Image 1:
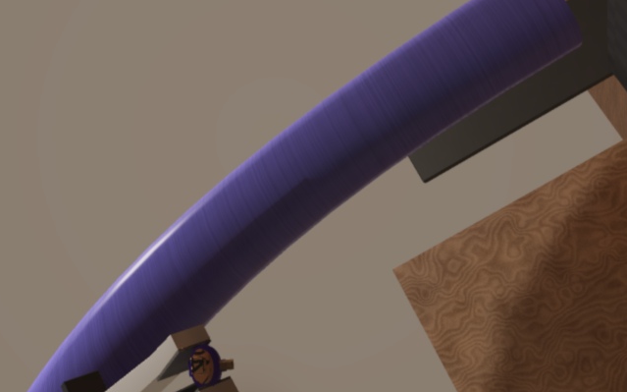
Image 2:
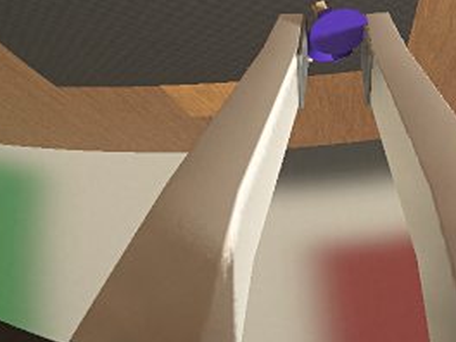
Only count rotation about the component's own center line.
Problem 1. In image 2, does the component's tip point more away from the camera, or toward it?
Away

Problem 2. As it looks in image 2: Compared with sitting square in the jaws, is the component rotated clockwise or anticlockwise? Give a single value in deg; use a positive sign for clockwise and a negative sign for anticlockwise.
-24.4

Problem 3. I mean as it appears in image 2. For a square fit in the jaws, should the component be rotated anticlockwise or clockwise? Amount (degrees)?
24.4° clockwise

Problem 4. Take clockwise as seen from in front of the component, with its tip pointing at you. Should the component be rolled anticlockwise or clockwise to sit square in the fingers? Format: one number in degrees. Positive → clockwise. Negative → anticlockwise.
-24.4

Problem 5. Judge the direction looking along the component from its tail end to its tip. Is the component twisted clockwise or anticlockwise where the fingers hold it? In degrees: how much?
24.4° anticlockwise
